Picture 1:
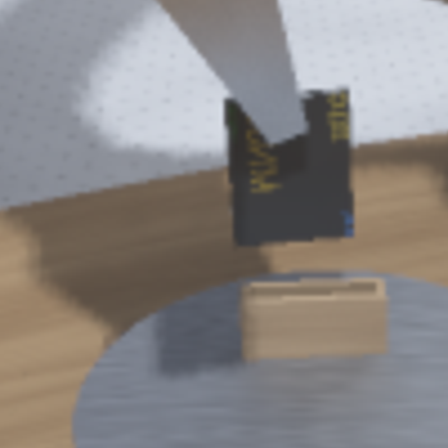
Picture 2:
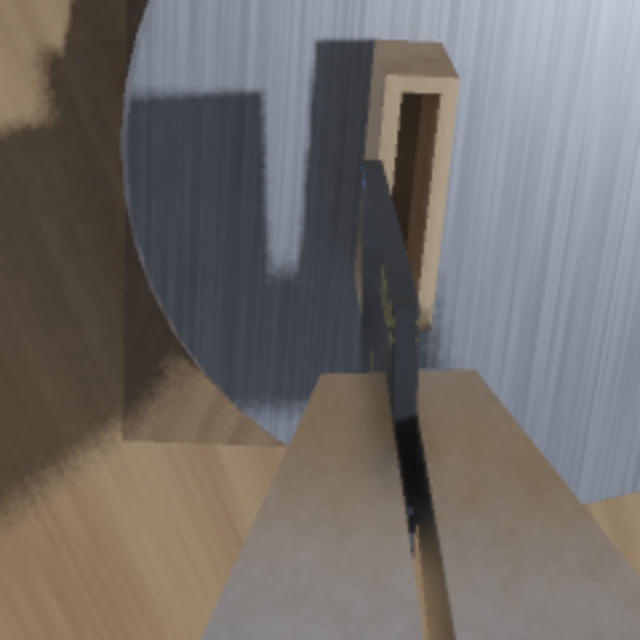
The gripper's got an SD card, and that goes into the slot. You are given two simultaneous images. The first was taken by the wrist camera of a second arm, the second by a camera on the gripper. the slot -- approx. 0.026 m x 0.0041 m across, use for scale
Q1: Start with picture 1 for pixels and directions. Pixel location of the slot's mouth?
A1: x=312, y=290
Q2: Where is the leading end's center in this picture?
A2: x=294, y=240
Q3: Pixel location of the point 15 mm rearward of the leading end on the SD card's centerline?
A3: x=290, y=173
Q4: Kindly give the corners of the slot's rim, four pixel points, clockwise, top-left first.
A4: x=247, y=287, x=375, y=282, x=377, y=292, x=247, y=298
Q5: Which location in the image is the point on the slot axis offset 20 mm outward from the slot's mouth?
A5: x=308, y=202
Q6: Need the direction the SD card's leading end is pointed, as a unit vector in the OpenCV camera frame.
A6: [0.06, 0.76, 0.64]
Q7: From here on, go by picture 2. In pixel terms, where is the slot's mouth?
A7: x=409, y=208
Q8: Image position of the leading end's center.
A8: x=371, y=268
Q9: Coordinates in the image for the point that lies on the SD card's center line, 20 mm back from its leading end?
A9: x=389, y=364
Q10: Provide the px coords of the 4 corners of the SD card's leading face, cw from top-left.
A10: x=360, y=159, x=382, y=158, x=380, y=370, x=361, y=371
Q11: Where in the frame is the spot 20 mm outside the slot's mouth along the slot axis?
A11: x=432, y=289
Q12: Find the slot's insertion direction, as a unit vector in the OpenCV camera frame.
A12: [-0.01, -0.41, 0.91]
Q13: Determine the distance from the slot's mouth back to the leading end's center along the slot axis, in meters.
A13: 0.009
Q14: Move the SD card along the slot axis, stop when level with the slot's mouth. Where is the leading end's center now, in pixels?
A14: x=364, y=233
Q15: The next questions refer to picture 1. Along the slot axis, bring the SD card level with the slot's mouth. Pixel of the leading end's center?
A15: x=296, y=279
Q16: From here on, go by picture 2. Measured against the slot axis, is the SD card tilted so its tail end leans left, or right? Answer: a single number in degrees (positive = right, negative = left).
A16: 0
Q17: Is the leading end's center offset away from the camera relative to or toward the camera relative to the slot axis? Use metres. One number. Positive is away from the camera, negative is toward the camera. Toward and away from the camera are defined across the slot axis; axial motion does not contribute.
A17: 0.002
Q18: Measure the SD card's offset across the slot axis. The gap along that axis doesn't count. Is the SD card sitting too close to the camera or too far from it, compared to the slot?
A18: Too far
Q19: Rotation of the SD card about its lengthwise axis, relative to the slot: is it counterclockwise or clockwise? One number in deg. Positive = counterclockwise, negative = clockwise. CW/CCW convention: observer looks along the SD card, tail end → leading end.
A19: 5
